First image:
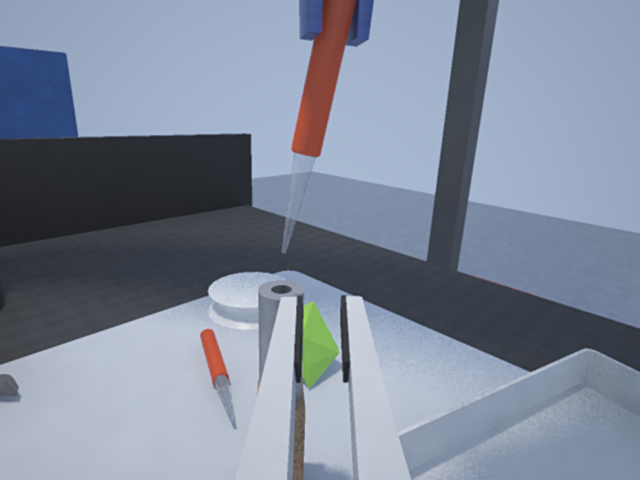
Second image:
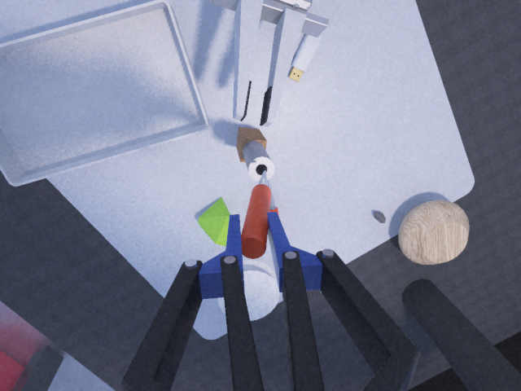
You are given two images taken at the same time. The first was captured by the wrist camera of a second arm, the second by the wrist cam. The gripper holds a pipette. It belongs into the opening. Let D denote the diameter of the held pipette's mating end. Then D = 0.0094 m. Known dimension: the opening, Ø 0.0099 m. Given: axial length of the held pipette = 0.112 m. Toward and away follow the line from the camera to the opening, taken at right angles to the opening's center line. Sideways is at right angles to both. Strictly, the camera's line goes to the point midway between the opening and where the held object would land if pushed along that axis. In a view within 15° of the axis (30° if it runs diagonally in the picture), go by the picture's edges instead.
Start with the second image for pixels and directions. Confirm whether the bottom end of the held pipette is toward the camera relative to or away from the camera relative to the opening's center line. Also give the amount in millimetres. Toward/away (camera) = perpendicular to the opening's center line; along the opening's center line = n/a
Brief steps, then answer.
The second image: leading end at x=265, y=171, opening at x=261, y=169
The first image: leading end at x=283, y=252, opening at x=281, y=289
Let g be the gap along the axis, d the offset away from the second image's camera, and s the offset to the right in the second image
s ≈ 1.9 mm
In the second image it looks 2.4 mm out along the axis: 0.33 g + 0.94 d - 0.01 s = 2.4
In the first image it looks 16.2 mm out along the axis: 0.9 g + 0.36 d - 0.23 s = 16.2
Solving: g = 20.3 mm, d = -4.6 mm
=> Toward, 4.6 mm

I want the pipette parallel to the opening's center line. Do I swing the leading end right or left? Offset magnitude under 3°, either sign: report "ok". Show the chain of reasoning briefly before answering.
Leading end at x=265, y=171
50 mm back along its center line: x=260, y=196
If it were straight, that would be at x=276, y=196
The difference has a component of 14.3 px left
At about 1.6 px/mm, that's 14.3 / 1.6 = 8.9 mm
Its rear end leans asin(8.9 / 50) = 10° that way, so its leading end points right
=> Left

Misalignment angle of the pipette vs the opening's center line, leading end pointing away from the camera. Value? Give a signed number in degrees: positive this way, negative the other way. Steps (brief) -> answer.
Leading end at x=265, y=171
50 mm back along its center line: x=260, y=196
If it were straight, that would be at x=276, y=196
The difference has a component of 5.9 px toward the camera
At about 1.46 px/mm, that's 5.9 / 1.46 = 4.0 mm
Its rear end leans asin(4.0 / 50) = 5° that way, so its leading end points away from the camera
=> 5
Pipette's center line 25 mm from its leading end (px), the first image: x=295, y=198
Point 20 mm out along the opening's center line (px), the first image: x=281, y=249
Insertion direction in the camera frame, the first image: [-0.04, 0.95, 0.31]
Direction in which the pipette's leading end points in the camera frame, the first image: [-0.23, 0.94, 0.26]
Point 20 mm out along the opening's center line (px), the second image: x=265, y=177
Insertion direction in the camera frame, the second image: [-0.13, -0.38, 0.92]
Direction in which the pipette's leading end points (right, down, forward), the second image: [0.06, -0.38, 0.92]
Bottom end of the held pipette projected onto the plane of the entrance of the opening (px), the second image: x=261, y=163
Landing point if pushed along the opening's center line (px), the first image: x=283, y=293
